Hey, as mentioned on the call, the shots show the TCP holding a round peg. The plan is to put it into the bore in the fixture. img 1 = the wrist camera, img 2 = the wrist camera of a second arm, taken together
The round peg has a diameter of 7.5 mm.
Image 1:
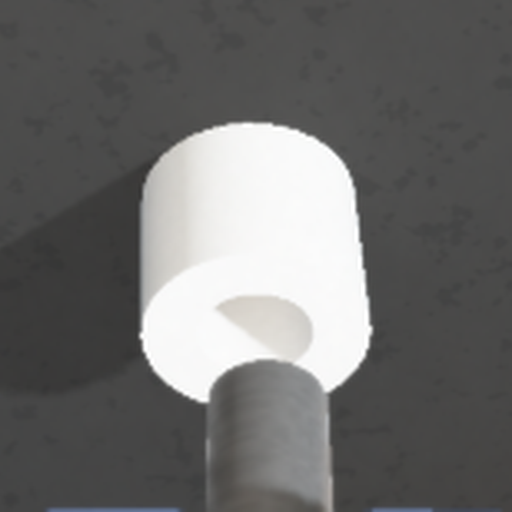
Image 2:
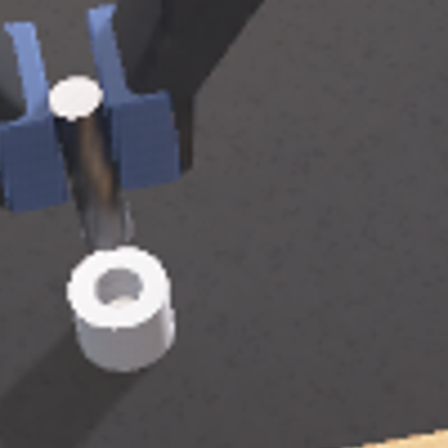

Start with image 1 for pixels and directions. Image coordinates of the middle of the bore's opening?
(255, 334)
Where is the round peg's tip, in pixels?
(267, 401)
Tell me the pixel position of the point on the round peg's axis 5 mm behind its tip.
(268, 467)
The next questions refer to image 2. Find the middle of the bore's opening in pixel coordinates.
(118, 287)
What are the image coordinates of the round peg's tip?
(108, 232)
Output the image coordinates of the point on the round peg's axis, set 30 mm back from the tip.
(75, 101)
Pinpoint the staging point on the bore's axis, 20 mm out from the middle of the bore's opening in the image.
(103, 209)
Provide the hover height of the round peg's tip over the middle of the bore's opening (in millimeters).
8.9 mm
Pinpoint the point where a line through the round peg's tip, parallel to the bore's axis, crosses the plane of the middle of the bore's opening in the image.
(114, 266)
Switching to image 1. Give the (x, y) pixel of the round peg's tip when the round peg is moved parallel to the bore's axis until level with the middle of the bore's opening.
(260, 292)
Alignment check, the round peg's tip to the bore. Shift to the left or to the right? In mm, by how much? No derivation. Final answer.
Left, 0.5 mm
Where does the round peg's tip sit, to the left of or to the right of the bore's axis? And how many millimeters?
Right, 0.5 mm
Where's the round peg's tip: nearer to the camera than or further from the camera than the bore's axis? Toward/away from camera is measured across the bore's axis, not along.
Nearer
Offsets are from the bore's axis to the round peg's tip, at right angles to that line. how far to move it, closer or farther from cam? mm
farther, 4.0 mm
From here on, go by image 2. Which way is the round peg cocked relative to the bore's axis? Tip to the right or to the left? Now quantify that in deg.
Right, 2°
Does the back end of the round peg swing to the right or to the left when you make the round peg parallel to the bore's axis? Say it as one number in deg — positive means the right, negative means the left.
+2
